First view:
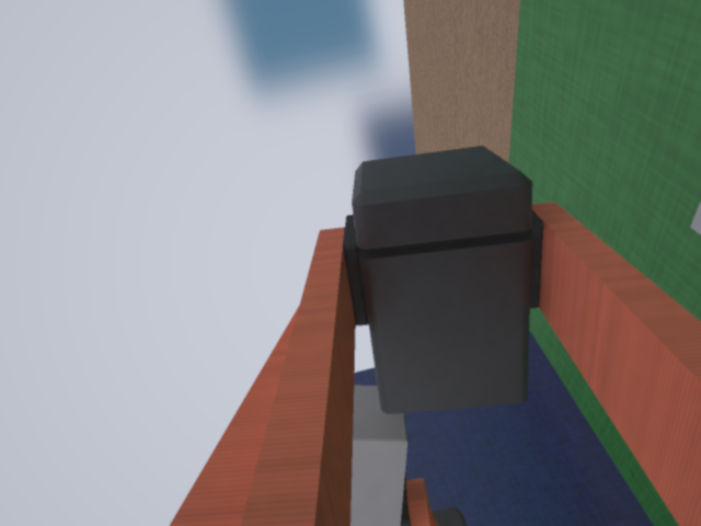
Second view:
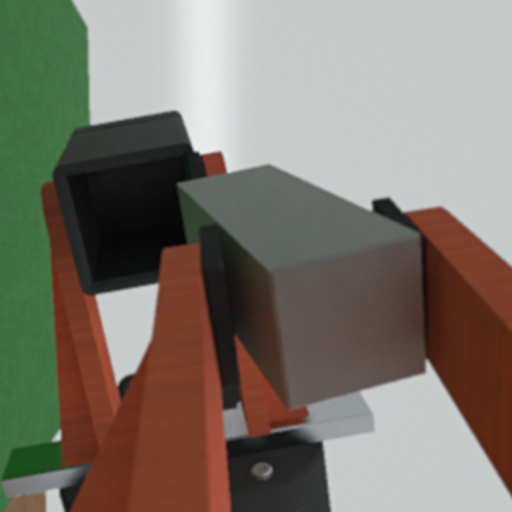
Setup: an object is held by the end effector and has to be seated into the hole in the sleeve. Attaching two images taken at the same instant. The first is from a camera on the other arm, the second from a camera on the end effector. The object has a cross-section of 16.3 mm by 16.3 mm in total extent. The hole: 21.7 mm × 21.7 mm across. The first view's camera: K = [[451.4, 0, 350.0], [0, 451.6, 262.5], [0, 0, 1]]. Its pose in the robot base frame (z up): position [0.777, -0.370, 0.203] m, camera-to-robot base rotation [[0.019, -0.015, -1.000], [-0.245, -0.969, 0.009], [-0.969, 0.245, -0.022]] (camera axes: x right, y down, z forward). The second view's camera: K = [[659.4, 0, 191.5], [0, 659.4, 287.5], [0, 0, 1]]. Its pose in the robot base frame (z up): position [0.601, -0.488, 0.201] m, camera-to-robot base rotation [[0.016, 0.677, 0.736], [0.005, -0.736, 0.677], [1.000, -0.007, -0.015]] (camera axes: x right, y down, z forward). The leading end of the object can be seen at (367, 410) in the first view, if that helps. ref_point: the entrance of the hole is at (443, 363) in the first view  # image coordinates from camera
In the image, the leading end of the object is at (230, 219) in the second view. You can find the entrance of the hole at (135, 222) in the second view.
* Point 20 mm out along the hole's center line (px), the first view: (448, 437)
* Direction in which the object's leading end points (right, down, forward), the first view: [0.01, -0.89, -0.45]
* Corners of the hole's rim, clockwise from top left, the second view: (65, 177), (182, 156), (200, 264), (92, 284)
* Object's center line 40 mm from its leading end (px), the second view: (317, 295)
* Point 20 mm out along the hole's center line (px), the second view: (134, 260)
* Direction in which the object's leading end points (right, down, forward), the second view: [-0.20, -0.32, 0.93]
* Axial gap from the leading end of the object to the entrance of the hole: 0.0113 m
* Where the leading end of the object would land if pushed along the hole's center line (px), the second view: (222, 201)
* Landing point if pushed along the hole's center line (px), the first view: (360, 368)

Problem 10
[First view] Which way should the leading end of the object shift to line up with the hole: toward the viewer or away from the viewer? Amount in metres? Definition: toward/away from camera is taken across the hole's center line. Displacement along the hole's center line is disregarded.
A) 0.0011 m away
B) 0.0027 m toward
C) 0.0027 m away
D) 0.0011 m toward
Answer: D

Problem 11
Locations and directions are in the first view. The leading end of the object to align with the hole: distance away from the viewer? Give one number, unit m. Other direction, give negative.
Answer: -0.0011

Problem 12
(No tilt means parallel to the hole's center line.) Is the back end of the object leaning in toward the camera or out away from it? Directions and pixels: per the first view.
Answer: away

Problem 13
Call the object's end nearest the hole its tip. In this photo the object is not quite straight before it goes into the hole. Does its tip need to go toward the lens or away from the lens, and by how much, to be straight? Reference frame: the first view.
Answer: Away from the lens, 3.1°

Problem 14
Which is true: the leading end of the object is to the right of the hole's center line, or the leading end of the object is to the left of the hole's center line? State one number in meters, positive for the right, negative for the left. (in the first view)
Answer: -0.0170

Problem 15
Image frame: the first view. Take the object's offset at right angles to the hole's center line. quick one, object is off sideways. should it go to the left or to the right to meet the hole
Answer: to the right

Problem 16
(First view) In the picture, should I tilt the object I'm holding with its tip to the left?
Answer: Yes

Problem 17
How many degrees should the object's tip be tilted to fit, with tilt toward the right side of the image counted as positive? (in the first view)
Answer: -8.4°
